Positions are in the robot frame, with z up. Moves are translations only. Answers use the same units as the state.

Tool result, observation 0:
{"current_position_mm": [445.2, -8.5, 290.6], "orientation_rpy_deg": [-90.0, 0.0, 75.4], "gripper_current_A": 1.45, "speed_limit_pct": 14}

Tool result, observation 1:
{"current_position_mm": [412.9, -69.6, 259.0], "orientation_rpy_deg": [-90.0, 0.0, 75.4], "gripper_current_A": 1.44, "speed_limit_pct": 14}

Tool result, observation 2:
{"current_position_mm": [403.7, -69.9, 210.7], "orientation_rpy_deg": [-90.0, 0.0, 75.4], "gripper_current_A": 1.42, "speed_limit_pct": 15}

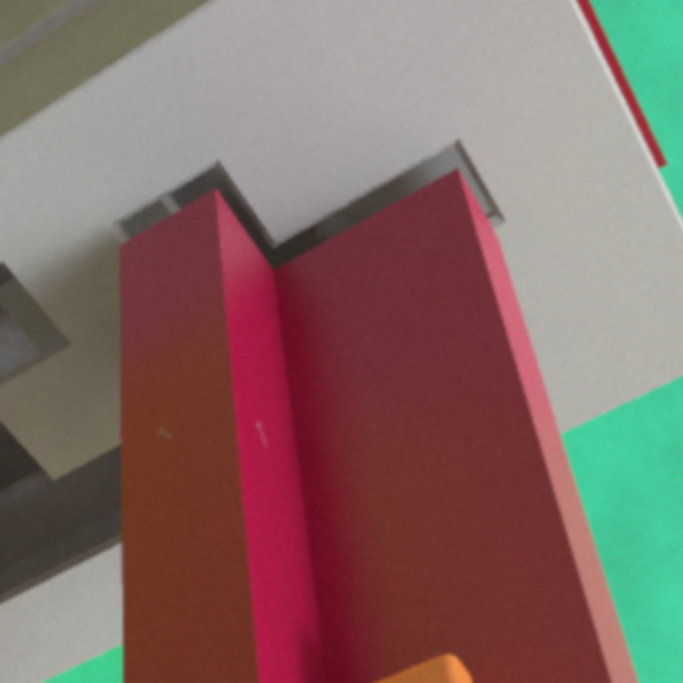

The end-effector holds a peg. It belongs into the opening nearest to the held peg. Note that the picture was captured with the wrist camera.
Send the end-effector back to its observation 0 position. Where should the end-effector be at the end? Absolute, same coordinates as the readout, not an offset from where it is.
[445.2, -8.5, 290.6]
